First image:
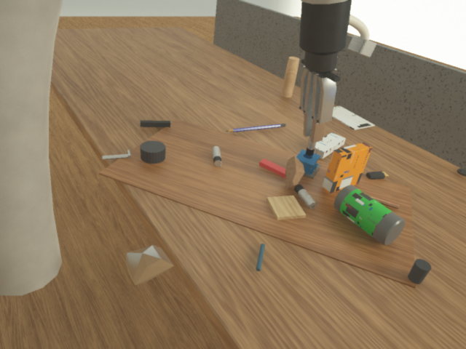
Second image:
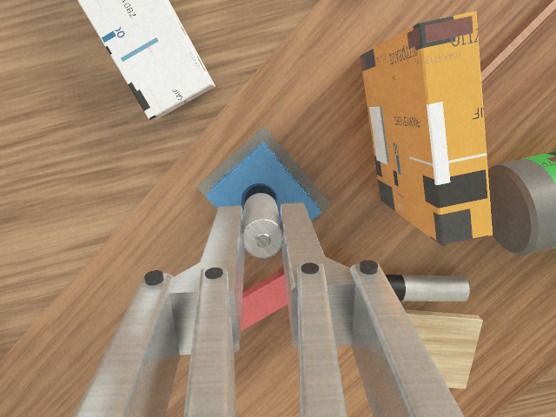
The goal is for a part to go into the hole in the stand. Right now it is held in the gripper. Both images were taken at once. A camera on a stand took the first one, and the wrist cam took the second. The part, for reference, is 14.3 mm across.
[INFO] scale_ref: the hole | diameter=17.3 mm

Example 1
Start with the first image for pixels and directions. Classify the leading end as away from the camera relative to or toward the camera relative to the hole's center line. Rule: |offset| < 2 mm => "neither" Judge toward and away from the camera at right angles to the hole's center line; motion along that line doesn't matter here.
neither

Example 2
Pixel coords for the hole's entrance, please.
[307, 156]

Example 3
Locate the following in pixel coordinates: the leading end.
[309, 154]

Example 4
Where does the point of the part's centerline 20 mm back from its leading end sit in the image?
[311, 144]

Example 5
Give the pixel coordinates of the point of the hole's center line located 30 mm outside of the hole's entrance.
[311, 141]

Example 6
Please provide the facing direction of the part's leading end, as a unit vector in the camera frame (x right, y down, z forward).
[-0.08, 0.81, 0.58]

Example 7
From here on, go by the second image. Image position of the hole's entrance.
[259, 201]

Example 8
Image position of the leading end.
[259, 200]

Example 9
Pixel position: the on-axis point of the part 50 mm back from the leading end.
[263, 239]

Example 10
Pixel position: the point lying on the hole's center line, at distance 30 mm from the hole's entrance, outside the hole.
[258, 217]

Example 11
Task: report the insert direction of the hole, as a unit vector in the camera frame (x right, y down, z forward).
[-0.04, -0.24, 0.97]

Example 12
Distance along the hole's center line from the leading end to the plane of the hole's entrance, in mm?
4.7 mm

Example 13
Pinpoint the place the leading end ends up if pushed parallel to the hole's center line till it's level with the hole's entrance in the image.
[260, 198]

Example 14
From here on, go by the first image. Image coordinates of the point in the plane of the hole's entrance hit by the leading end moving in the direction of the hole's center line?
[308, 156]
